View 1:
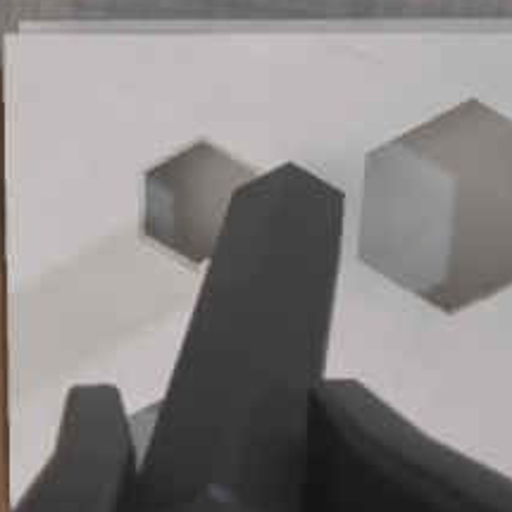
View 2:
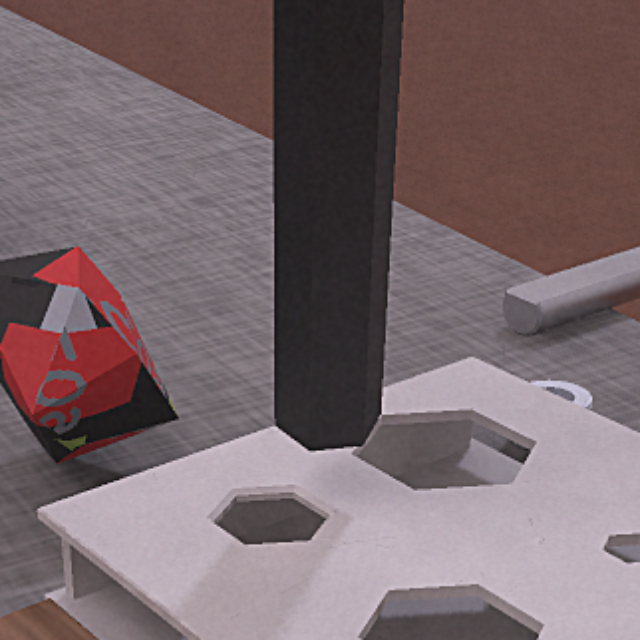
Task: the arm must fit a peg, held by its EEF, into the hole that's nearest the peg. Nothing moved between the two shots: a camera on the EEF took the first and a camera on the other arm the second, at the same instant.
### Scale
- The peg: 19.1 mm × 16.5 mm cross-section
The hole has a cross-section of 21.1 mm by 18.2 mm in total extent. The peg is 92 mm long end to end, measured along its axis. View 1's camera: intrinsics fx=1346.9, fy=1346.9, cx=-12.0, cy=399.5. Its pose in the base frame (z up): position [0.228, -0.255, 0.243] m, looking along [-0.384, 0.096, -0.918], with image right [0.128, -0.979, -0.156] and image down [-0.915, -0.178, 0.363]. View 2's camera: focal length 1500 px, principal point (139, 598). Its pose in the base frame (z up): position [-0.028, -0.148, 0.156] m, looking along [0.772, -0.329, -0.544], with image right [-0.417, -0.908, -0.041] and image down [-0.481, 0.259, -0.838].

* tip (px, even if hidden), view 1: (288, 219)
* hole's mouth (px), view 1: (199, 205)
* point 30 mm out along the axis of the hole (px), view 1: (197, 253)
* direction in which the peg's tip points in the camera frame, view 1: [0.27, -0.48, 0.83]
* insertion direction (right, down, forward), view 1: [0.16, -0.36, 0.92]
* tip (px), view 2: (327, 422)
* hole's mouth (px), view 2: (271, 513)
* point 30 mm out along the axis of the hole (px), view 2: (272, 358)
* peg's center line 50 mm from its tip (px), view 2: (334, 163)
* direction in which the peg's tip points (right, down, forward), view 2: [0.07, 0.72, 0.69]
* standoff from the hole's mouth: 13.3 mm
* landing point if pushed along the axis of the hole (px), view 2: (325, 488)
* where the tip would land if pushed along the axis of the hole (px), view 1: (284, 199)
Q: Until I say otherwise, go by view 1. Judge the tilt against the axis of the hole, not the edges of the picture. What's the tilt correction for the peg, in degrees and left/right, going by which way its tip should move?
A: 7° left
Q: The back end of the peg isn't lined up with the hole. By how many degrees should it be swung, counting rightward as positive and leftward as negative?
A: +7°
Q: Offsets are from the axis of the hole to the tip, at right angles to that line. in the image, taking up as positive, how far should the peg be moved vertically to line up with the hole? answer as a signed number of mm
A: -1.5 mm
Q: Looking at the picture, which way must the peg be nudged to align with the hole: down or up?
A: Down
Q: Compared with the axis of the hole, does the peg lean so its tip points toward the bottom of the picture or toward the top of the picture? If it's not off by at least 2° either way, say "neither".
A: up
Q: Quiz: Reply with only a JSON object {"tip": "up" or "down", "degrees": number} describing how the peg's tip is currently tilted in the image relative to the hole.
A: {"tip": "up", "degrees": 8}
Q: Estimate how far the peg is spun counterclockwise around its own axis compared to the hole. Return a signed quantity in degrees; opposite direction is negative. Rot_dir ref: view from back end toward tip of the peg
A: +1
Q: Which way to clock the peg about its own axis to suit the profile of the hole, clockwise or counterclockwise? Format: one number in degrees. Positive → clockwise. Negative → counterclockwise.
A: +1
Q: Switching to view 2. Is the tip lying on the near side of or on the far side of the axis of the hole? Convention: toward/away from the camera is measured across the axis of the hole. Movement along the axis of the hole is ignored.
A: far side
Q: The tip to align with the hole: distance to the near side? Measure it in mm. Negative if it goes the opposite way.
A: +9.5
